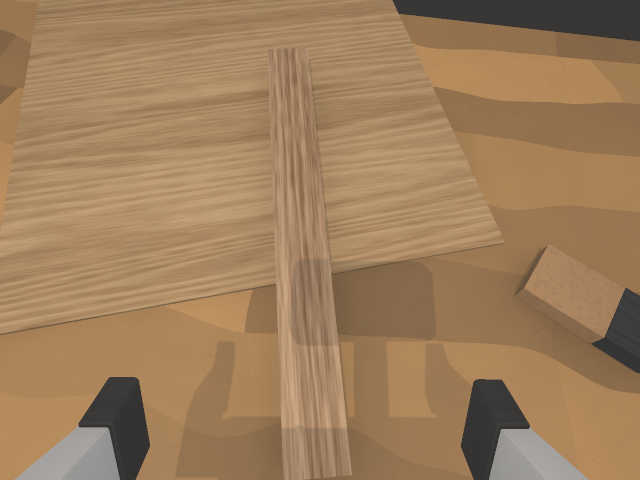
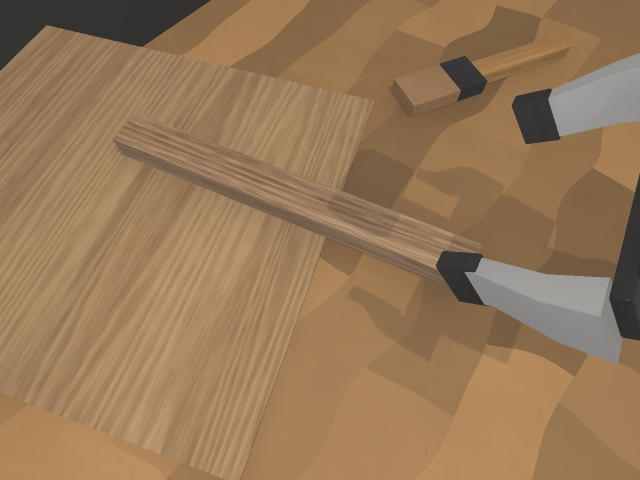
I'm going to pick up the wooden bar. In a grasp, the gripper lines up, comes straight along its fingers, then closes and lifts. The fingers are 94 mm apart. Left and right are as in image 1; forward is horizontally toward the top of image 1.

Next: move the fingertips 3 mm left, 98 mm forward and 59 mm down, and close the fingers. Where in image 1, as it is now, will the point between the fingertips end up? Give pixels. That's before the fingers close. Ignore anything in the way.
[303, 224]

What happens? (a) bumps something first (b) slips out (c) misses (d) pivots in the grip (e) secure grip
c

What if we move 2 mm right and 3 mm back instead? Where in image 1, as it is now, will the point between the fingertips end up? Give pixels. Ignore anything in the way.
[314, 423]

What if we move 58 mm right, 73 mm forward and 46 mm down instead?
[430, 257]
